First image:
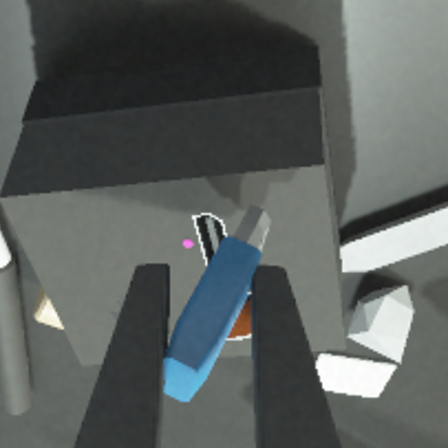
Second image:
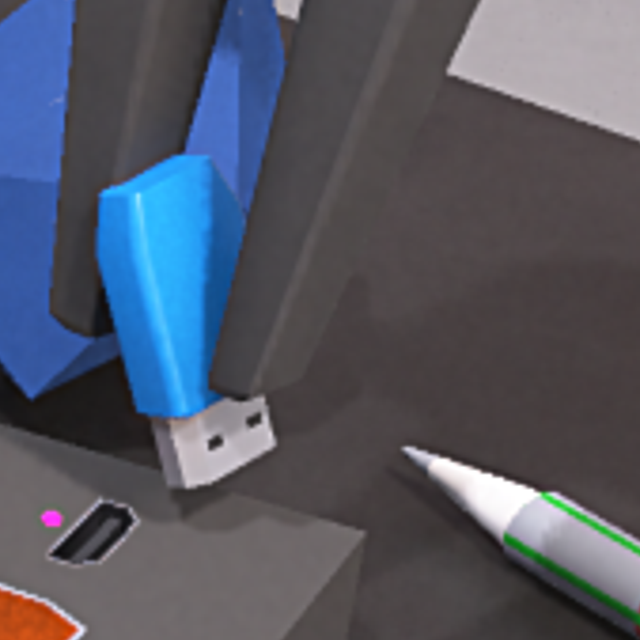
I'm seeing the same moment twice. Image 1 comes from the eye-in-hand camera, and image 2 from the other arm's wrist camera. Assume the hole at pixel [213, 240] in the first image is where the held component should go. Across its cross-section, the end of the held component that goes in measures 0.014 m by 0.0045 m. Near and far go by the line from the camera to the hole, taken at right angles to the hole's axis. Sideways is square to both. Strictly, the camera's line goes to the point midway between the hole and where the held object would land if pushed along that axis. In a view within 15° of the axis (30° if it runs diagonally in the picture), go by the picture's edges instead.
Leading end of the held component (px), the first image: [255, 230]
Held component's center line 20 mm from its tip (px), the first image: [212, 312]
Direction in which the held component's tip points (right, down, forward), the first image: [0.41, -0.68, 0.60]
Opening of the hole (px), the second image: [96, 534]
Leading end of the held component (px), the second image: [227, 464]
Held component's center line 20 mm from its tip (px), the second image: [186, 299]
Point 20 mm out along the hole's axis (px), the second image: [116, 380]
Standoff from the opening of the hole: 8 mm
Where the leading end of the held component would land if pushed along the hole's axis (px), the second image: [218, 524]
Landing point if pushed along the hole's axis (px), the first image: [255, 201]
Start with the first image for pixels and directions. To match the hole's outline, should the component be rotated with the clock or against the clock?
against
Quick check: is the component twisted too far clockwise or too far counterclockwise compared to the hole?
clockwise
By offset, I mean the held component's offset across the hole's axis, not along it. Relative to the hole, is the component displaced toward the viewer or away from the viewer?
Toward the viewer
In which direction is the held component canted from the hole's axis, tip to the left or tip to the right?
Right
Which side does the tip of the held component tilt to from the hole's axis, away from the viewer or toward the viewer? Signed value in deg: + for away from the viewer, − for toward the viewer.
-4
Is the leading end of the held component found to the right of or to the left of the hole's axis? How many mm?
8 mm right
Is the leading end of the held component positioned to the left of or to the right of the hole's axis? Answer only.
Right
